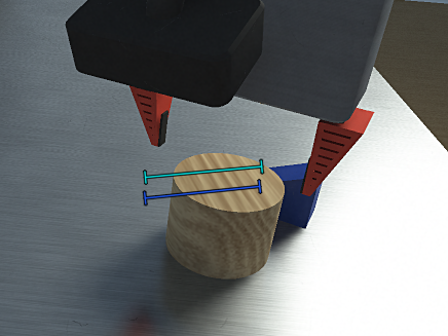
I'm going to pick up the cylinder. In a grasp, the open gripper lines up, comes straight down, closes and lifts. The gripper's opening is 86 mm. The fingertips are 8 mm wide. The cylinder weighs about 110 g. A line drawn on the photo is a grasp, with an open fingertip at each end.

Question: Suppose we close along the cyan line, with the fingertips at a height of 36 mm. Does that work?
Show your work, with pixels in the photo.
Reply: Open fingertips: (145, 177) and (261, 166)
Way in: clear.
The fingers overlap it by 15 mm from their tips.
They meet a corner or a slope.
That's too steep for friction to hold.
Answer: No
